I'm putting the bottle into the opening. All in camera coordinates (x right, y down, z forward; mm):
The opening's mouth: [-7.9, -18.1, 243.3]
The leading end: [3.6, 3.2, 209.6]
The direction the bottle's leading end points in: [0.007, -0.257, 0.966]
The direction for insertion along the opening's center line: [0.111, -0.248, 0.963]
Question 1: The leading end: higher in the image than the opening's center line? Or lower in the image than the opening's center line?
lower
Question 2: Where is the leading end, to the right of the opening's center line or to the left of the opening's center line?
right
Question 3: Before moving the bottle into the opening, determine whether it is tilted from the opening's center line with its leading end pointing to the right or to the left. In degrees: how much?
6° left
